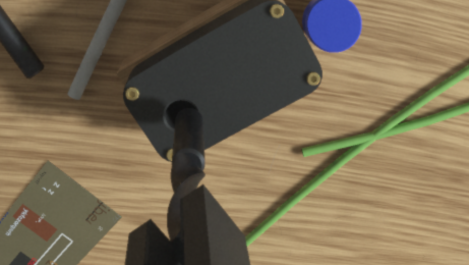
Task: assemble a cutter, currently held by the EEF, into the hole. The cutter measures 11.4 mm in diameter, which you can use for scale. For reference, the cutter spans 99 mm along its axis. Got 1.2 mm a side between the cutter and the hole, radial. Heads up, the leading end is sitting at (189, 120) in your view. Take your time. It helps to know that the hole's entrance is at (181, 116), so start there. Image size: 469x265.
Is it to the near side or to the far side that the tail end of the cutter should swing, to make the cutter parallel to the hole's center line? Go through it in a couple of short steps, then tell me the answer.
Leading end at (189, 120)
50 mm back along its center line: (188, 172)
If it were straight, that would be at (189, 168)
The difference has a component of 3.9 px to the far side
At about 2.82 px/mm, that's 3.9 / 2.82 = 1.4 mm
Its tail end leans asin(1.4 / 50) = 2° that way, so its leading end points to the near side
Answer: Near side
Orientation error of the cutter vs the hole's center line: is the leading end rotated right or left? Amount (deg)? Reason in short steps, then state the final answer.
Leading end at (189, 120)
50 mm back along its center line: (188, 172)
If it were straight, that would be at (189, 168)
The difference has a component of 1.4 px left
At about 3.08 px/mm, that's 1.4 / 3.08 = 0.5 mm
Its tail end leans asin(0.5 / 50) = 1° that way, so its leading end points right
Answer: Right, 1°
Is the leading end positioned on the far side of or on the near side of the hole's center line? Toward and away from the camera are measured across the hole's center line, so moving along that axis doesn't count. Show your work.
Leading end at (189, 120), hole at (181, 116)
Gap along the axis ≈ 9.2 mm
Pushed straight in, it lands at (189, 113)
Its miss has a component of 2.8 px to the near side
Scale that way ≈ 2.24 px/mm
Offset = 2.8 / 2.24 = 1.2 mm
Answer: Near side
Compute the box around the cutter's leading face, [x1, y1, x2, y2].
[178, 109, 200, 130]
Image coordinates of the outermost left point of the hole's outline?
(165, 115)
